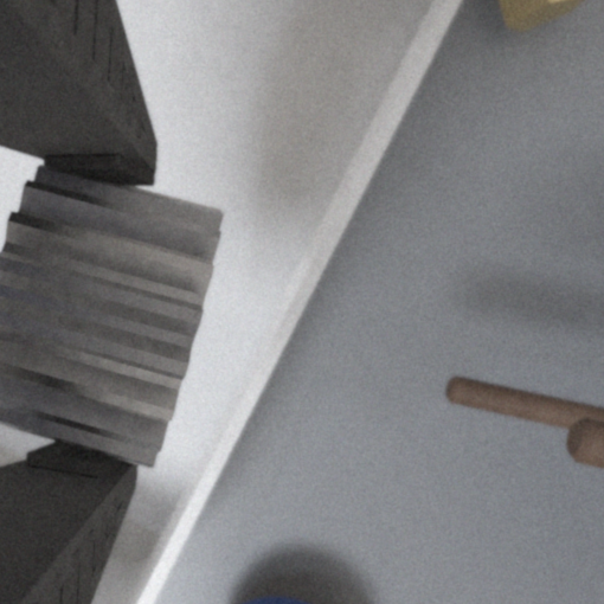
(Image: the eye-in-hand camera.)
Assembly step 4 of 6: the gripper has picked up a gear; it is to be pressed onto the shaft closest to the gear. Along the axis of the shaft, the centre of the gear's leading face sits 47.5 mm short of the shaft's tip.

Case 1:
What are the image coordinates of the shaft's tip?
(574, 438)
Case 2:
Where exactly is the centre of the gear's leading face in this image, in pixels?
(185, 338)
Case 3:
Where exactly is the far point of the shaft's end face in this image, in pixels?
(566, 436)
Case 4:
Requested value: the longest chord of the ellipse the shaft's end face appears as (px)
33
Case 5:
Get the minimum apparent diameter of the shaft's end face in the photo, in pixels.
16
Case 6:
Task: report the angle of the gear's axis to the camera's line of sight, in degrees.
86
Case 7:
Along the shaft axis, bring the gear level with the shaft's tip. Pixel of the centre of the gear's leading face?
(576, 425)
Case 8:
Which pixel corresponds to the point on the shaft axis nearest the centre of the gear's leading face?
(182, 349)
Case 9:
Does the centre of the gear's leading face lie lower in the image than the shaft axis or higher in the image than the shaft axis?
Higher
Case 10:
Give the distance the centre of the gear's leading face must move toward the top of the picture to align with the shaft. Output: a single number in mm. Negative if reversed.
-1.5
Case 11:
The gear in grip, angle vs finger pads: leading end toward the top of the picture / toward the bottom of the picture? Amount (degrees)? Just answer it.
12° down
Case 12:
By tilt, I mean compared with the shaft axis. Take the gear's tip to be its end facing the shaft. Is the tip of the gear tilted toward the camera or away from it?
away
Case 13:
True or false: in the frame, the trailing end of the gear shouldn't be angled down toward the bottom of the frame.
False
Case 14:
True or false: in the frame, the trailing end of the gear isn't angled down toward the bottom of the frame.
True
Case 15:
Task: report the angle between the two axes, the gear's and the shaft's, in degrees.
9
